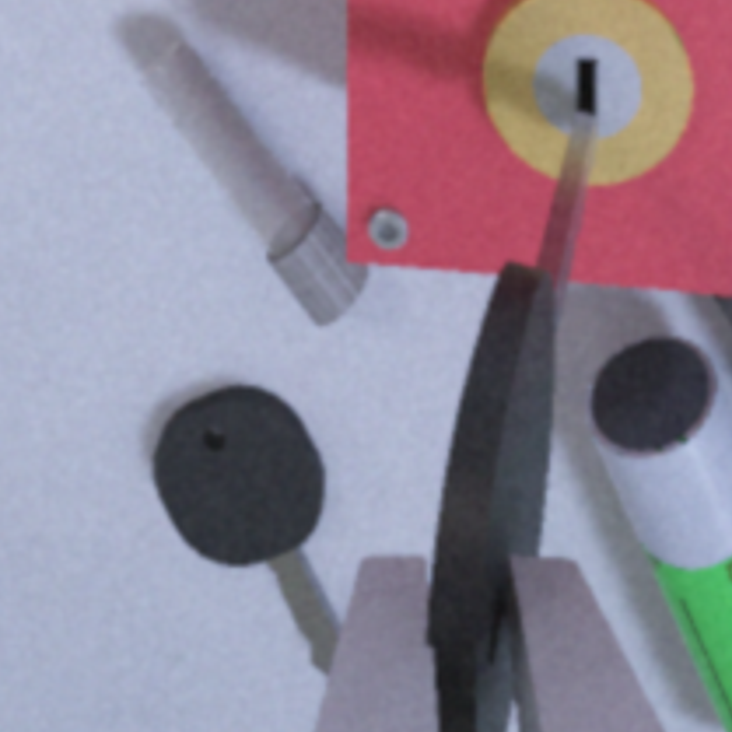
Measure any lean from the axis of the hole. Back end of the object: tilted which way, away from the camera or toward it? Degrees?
Away from the camera, 2°

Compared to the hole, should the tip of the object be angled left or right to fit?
Left.

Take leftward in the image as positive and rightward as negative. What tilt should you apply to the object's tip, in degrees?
15°

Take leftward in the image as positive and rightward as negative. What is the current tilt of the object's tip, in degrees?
-15°

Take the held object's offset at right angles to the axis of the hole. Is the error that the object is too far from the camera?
Yes

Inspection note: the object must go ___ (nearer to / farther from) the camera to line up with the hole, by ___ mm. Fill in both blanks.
Nearer to, 4 mm

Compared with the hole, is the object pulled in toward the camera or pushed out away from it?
Pushed out
